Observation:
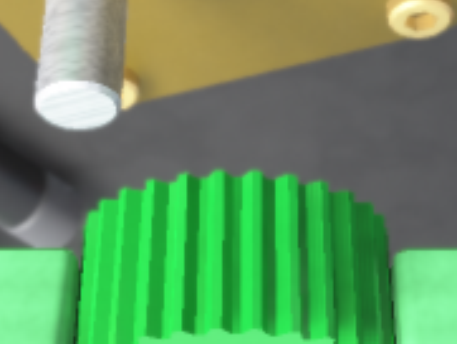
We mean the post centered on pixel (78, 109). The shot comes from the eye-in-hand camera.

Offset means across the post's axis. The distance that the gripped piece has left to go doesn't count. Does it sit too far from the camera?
Yes.
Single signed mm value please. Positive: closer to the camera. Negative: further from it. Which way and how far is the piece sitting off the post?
-1.9
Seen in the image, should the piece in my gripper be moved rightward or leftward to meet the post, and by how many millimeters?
Leftward, 11.6 mm
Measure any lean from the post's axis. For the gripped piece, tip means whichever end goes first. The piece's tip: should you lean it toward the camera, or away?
away
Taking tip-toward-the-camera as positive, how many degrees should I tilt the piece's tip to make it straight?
-4 degrees
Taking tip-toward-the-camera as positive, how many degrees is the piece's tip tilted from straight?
4 degrees
